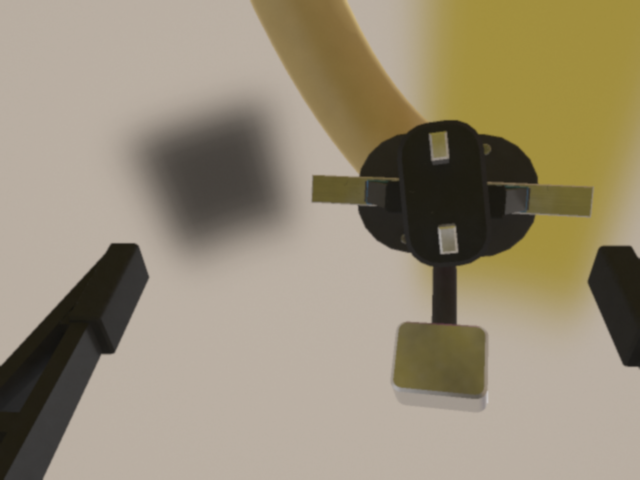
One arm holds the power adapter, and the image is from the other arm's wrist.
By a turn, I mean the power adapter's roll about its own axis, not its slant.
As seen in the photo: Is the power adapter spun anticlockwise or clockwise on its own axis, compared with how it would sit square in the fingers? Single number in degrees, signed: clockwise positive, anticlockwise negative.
-9
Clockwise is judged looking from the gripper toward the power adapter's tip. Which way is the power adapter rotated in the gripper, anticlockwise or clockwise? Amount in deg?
9 deg clockwise
